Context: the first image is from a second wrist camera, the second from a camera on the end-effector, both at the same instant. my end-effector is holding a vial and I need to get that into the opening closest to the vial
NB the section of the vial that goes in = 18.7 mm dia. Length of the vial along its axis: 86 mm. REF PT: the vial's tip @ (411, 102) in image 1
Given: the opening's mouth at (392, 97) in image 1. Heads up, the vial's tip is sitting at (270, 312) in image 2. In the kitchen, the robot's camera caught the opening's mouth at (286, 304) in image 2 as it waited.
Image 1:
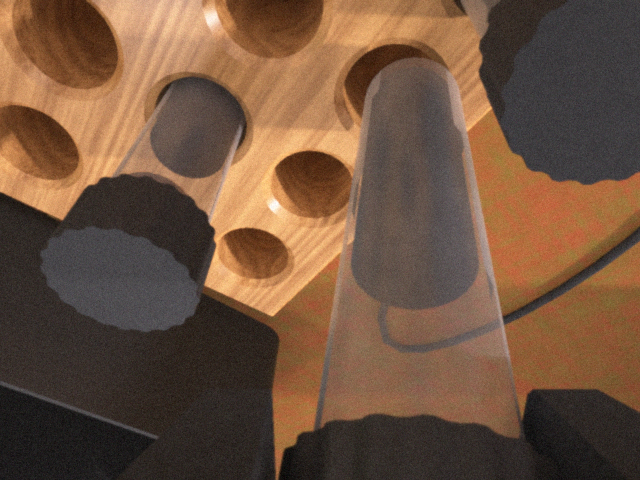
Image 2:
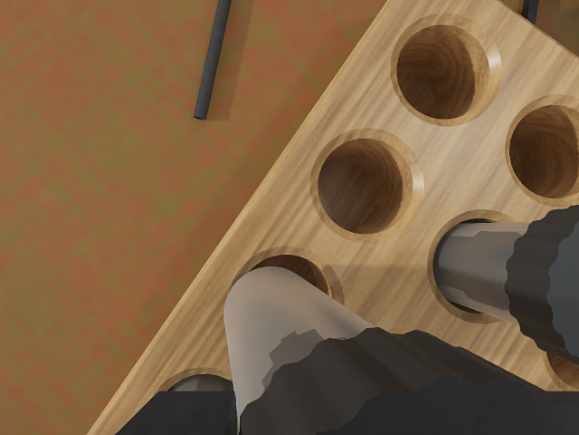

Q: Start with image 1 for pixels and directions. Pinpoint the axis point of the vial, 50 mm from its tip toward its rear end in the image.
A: (413, 281)

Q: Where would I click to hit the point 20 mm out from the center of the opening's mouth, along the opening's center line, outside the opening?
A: (398, 149)

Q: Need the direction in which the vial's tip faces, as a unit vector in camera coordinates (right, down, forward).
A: [0.14, -0.66, 0.74]

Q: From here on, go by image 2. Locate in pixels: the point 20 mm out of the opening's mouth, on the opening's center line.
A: (292, 320)

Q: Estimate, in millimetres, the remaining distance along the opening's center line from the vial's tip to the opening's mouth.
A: 3.9 mm

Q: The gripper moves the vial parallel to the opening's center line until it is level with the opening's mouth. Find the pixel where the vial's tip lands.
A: (269, 309)

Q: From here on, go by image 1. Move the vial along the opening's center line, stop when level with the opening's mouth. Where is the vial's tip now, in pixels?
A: (410, 93)

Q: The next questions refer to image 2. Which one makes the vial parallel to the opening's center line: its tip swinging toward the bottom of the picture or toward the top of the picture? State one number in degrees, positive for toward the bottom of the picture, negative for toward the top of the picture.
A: 1

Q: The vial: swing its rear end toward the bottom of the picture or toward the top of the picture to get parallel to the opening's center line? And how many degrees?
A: Up, 1°

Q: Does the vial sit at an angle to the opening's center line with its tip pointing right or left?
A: Left

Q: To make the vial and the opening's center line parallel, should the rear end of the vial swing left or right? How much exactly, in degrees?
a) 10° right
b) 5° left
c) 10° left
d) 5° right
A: b

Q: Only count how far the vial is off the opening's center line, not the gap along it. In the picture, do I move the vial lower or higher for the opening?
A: Move it higher in the picture.

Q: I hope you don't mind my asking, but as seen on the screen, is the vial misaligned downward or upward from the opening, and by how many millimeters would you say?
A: Downward, 1.0 mm
